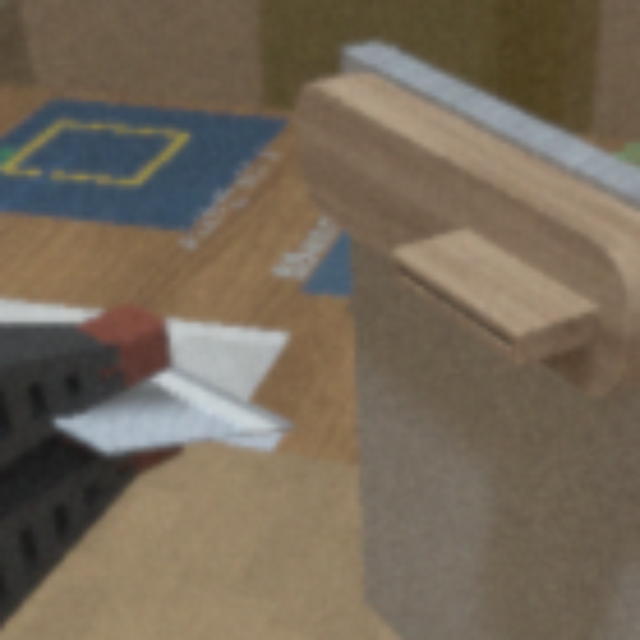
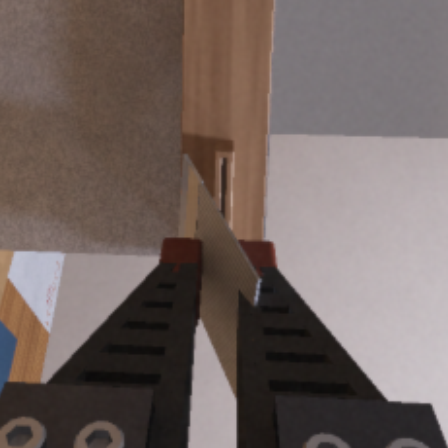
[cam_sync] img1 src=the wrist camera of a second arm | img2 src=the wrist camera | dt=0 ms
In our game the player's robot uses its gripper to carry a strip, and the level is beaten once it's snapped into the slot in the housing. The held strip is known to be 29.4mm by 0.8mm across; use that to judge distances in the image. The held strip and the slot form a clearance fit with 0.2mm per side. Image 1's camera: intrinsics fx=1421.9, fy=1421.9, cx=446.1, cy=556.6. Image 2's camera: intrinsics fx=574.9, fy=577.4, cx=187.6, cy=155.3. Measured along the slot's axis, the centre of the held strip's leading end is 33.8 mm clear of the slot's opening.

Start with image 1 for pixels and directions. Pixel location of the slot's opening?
[451, 305]
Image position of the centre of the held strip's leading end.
[222, 391]
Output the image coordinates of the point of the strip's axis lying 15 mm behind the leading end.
[150, 397]
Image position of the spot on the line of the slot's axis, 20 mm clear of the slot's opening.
[337, 341]
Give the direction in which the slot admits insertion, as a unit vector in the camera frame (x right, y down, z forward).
[0.83, -0.34, 0.45]
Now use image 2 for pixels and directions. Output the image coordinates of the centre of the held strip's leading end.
[181, 213]
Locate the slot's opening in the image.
[222, 211]
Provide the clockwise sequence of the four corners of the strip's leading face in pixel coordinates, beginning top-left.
[183, 156], [186, 155], [179, 263], [176, 263]
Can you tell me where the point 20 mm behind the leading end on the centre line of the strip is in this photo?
[213, 277]
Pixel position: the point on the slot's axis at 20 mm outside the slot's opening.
[222, 238]
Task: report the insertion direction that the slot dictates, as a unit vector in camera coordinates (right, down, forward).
[0.06, -0.23, 0.97]
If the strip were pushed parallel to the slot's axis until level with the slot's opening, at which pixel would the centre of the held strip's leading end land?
[190, 172]
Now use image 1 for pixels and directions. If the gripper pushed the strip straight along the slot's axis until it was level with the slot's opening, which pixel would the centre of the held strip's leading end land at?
[413, 331]
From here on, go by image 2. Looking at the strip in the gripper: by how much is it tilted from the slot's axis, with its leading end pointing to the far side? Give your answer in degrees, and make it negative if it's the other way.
-17.9
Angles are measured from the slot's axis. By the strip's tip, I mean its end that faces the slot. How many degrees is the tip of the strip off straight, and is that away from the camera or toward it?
17.9°, toward the camera
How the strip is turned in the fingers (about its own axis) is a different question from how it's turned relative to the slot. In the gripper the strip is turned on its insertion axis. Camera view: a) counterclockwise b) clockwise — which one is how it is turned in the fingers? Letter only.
b
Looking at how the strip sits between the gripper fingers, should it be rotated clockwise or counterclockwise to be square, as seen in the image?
Counterclockwise
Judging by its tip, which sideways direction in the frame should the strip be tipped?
Right
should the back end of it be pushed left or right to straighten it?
left
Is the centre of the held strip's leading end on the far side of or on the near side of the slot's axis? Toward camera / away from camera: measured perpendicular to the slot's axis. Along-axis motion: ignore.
Near side
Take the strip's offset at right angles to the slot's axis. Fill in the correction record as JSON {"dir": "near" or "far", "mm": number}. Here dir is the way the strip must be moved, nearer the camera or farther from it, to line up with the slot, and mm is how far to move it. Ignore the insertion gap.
{"dir": "far", "mm": 10.0}
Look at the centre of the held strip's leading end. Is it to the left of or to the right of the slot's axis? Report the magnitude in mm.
Left, 9.7 mm
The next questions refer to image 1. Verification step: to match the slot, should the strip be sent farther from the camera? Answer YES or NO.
NO
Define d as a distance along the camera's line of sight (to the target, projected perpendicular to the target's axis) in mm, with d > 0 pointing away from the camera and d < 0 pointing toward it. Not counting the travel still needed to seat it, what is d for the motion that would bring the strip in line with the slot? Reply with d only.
-13.8
